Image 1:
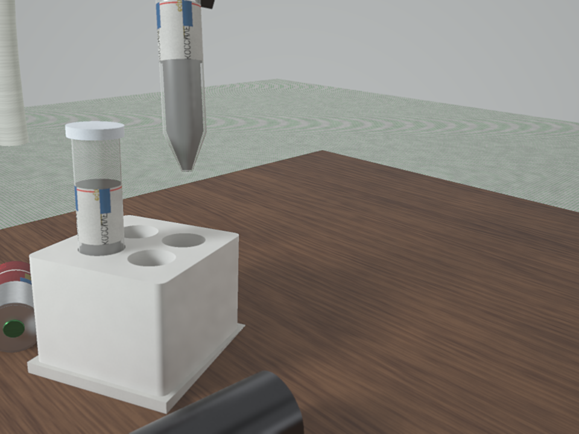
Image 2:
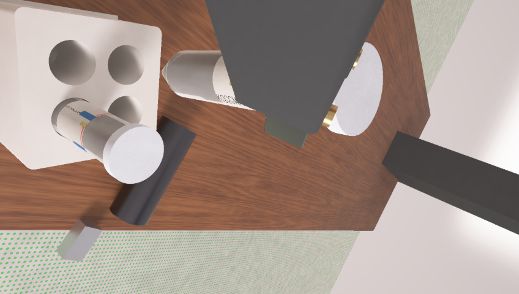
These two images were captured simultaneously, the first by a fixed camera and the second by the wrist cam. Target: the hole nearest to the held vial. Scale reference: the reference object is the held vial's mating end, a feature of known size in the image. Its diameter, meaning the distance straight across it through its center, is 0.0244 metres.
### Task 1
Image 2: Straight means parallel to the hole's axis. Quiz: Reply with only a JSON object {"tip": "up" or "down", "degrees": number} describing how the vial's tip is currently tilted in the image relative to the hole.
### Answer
{"tip": "down", "degrees": 6}

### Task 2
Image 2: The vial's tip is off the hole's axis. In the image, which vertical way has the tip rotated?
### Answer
Down

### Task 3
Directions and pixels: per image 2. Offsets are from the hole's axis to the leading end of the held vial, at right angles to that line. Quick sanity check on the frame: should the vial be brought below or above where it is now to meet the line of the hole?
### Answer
Below

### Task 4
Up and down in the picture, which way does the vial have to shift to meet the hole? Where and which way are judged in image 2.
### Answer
Down

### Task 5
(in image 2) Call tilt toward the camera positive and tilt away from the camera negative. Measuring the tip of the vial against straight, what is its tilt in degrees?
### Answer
-9°
